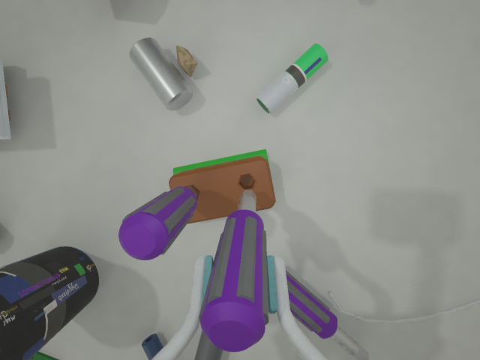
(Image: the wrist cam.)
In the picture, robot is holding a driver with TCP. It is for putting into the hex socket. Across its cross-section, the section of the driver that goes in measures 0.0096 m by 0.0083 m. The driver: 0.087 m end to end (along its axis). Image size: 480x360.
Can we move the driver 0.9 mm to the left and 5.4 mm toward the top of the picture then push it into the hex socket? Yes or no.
No. Tilt the driver's rear end 2° to the right and 12° toward the top of the picture, pivoting on its tip. Roll it 13° anticlockwise, as seen from its rear end. Then make that move, and slide it straight in.
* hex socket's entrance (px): (247, 182)
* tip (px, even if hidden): (248, 195)
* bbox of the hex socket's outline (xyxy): [239, 175, 254, 189]
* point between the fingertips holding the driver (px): (239, 258)
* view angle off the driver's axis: 25°

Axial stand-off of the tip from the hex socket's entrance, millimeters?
Hard to tell from nearly end-on: roughly 8 to 25 mm. A side view would settle it.
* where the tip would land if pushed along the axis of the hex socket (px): (248, 190)
